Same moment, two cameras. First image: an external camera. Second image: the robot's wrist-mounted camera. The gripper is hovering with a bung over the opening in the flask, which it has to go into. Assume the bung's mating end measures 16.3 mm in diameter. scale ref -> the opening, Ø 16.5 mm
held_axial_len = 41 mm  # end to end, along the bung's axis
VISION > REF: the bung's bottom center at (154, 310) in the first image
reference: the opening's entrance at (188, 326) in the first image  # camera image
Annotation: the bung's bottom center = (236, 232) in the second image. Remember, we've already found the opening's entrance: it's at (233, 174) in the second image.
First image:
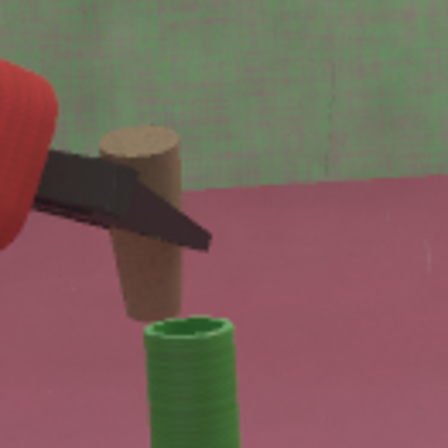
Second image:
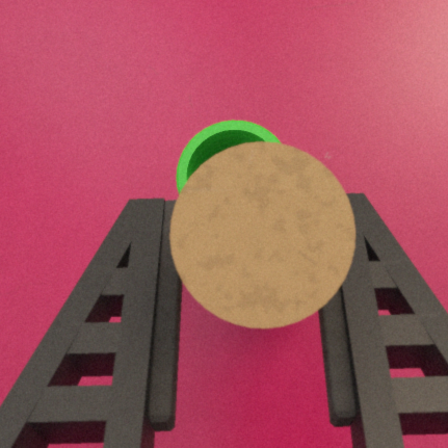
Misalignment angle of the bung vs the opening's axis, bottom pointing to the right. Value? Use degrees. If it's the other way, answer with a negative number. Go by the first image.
1
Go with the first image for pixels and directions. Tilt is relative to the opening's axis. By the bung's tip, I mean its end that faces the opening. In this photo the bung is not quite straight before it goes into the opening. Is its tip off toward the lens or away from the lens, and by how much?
Away from the lens, 14°
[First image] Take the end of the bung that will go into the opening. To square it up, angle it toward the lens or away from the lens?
Toward the lens
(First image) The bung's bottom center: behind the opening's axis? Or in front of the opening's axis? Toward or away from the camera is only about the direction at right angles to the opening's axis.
In front
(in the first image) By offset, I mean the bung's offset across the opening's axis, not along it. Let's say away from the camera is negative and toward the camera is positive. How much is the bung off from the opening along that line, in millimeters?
+8.8 mm
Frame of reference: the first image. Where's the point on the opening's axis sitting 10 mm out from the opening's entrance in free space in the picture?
(185, 283)
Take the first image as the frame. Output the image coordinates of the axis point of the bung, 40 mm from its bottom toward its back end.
(139, 143)
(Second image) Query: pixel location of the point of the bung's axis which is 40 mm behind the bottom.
(263, 234)
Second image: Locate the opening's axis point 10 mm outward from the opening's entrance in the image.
(226, 157)
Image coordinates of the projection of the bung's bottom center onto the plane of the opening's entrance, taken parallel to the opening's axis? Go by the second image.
(240, 238)
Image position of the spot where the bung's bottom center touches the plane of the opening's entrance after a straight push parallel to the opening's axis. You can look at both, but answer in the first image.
(155, 337)
